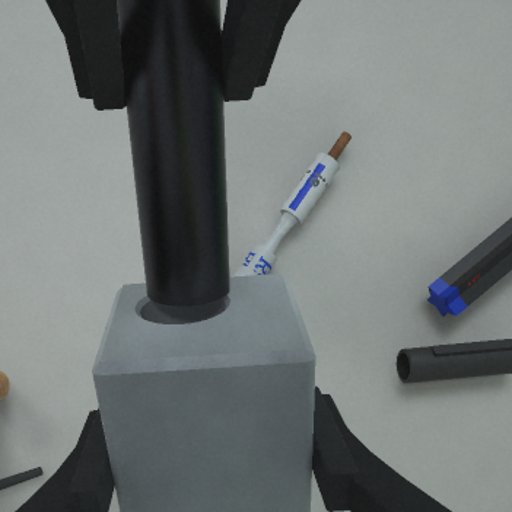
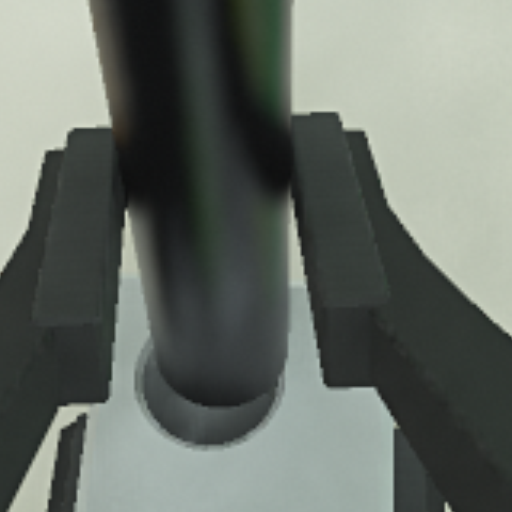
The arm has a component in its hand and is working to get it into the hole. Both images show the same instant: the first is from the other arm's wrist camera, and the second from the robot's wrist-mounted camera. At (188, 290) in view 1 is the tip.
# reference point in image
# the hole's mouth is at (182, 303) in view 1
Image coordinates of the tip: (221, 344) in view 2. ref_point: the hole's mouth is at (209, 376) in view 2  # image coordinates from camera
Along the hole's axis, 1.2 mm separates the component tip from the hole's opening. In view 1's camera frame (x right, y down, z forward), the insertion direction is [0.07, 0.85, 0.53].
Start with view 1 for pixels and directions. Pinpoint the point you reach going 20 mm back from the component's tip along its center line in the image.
(181, 188)

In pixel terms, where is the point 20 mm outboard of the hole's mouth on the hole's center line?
(172, 201)

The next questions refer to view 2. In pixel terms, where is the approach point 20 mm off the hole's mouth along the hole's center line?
(198, 307)

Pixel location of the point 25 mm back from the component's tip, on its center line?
(212, 246)

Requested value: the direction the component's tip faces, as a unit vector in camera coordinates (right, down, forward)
[0.06, 0.57, 0.82]

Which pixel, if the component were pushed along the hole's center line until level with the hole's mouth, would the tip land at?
(221, 348)

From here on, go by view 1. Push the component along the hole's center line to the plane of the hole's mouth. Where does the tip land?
(189, 296)

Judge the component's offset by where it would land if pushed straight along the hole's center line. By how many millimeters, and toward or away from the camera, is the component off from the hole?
3.7 mm away from the camera.

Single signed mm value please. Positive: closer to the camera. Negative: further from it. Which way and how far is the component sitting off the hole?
-3.7

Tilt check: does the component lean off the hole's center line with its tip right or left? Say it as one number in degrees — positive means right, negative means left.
-1

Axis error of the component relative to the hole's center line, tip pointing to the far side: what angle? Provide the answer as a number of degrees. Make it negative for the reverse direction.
-2

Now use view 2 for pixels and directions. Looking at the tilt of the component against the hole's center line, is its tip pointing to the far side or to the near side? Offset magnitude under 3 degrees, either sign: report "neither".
neither
